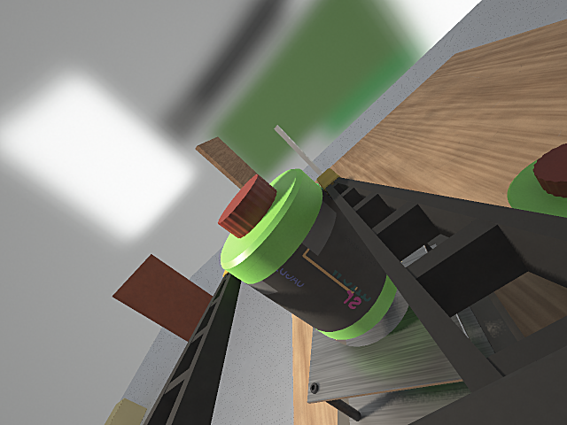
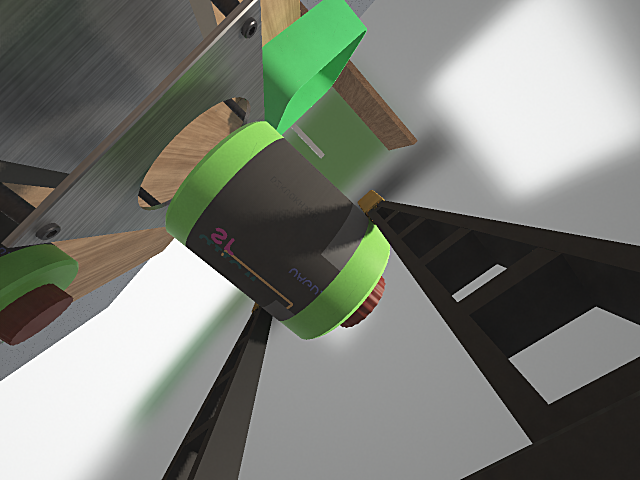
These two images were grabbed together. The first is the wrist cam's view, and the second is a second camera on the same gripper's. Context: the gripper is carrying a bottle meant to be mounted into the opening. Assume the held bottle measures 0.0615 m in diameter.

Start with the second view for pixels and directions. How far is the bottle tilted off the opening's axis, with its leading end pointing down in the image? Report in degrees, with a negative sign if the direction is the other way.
+1

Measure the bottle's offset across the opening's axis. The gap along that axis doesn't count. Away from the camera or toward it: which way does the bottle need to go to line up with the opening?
away

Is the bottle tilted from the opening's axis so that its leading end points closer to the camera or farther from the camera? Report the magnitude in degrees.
3° farther
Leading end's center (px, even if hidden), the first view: [351, 287]
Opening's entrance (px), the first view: [361, 294]
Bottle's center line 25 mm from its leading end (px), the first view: [322, 265]
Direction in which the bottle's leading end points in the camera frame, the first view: [0.74, 0.60, 0.30]
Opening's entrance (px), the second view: [200, 157]
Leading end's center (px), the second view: [219, 177]
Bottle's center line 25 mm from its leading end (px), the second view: [264, 216]
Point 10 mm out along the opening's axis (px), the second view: [218, 174]
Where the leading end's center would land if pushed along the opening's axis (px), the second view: [197, 157]
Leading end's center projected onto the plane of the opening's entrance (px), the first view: [363, 297]

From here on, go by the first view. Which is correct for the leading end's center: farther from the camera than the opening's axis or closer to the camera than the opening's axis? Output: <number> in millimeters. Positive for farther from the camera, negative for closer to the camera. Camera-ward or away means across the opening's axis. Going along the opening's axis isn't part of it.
-3

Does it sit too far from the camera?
No.

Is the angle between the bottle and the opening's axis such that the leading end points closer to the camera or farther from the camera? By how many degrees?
1° farther

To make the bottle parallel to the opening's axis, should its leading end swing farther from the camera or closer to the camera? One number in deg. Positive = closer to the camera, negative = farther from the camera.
+1
